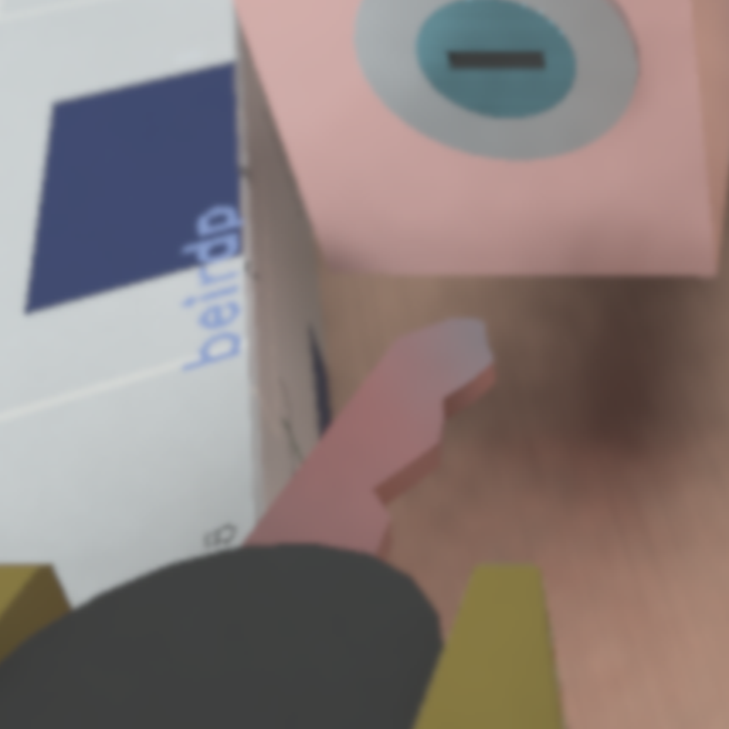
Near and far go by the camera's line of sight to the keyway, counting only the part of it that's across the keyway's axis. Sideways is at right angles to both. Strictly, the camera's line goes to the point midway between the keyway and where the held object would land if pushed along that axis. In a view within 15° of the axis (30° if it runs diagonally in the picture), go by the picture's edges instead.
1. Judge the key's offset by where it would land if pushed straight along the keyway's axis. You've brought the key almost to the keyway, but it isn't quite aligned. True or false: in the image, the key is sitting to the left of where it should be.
False
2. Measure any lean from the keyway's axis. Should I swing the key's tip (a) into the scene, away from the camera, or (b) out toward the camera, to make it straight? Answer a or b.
b
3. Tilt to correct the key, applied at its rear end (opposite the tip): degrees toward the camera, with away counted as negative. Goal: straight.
-17.2°
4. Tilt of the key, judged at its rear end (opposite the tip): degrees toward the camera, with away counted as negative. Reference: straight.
17.2°
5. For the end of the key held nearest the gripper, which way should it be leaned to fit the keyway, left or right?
right
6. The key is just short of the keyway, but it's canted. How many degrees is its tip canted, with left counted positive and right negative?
-10.9°
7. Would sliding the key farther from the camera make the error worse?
Yes
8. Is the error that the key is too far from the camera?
Yes
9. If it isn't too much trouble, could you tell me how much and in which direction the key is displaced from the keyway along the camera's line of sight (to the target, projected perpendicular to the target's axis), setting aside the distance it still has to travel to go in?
5 mm away from the camera
